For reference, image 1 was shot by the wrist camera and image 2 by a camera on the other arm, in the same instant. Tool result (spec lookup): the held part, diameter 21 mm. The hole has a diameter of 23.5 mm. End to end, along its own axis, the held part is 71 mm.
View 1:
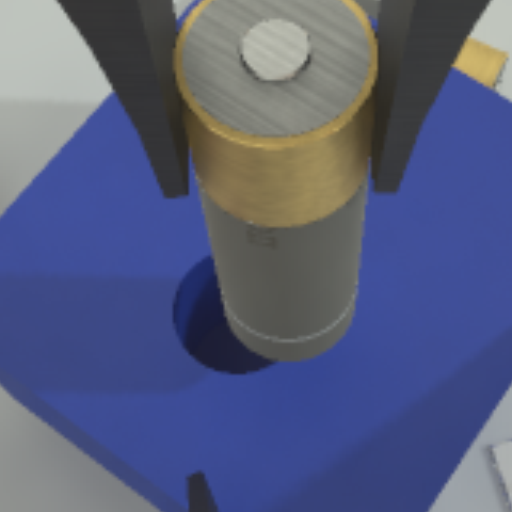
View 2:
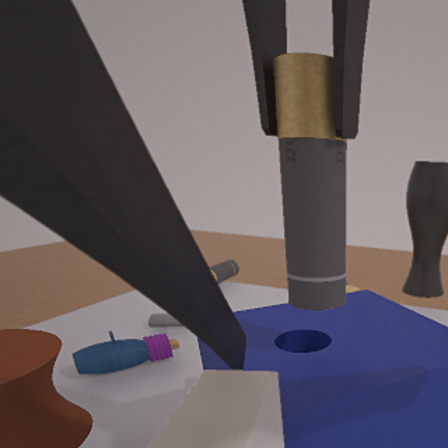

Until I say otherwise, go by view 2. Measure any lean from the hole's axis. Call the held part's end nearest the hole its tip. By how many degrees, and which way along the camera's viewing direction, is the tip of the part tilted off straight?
2° toward the camera
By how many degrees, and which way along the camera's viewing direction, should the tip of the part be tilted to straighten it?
2° away from the camera
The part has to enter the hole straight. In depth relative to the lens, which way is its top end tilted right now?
Away from the lens
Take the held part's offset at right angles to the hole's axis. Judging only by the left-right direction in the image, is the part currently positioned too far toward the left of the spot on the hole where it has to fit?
No
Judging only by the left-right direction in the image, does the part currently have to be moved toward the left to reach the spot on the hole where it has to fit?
Yes
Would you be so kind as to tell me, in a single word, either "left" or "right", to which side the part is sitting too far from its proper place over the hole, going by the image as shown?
right
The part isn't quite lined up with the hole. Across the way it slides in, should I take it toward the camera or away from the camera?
away
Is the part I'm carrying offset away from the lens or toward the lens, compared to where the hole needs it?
It's offset toward the lens.
